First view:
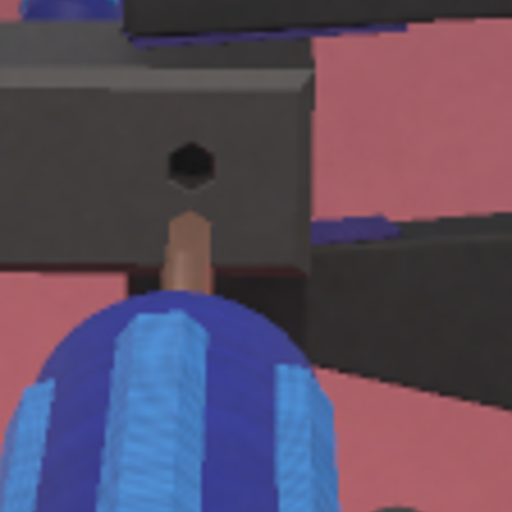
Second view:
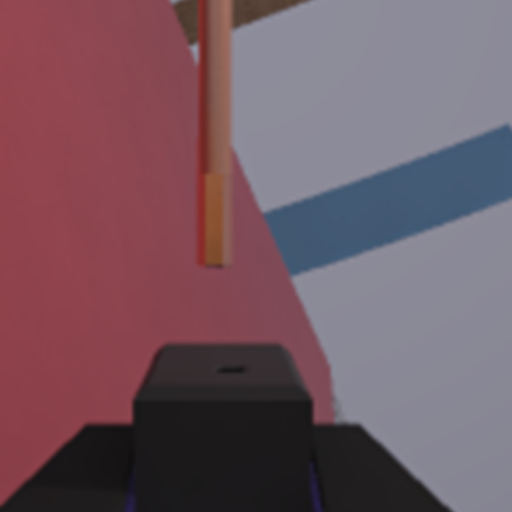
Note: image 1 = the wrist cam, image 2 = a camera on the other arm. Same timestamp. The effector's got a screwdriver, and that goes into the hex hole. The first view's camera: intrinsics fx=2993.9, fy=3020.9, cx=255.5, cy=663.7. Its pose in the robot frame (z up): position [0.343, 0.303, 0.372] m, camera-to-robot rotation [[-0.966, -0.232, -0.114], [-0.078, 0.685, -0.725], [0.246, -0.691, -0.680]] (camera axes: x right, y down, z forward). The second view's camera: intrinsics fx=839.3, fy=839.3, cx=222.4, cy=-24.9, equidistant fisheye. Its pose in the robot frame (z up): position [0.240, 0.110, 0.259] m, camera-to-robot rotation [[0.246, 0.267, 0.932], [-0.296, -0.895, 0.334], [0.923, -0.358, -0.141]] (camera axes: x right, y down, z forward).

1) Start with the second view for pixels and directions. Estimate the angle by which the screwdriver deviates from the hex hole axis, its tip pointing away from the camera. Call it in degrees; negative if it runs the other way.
0
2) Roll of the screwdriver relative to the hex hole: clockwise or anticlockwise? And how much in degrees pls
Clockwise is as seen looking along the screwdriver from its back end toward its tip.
3 deg clockwise
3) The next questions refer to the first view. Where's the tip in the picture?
(190, 233)
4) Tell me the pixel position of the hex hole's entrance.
(191, 168)
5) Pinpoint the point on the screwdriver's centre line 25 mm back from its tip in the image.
(183, 344)
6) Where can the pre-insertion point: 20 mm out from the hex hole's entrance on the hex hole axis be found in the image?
(186, 246)
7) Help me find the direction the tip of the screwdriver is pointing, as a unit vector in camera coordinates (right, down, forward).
[0.00, -0.44, 0.90]
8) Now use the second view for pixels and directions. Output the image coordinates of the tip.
(214, 266)
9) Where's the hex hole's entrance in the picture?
(230, 369)
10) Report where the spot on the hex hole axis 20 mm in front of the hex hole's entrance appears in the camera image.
(230, 188)
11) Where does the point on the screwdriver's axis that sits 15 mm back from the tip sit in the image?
(214, 129)
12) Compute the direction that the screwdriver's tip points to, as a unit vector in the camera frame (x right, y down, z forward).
[0.00, 0.96, -0.28]
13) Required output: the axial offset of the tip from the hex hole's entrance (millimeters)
11.5
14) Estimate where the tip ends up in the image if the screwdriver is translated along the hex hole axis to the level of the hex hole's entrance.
(214, 369)
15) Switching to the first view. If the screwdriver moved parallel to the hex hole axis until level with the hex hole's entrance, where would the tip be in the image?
(192, 188)
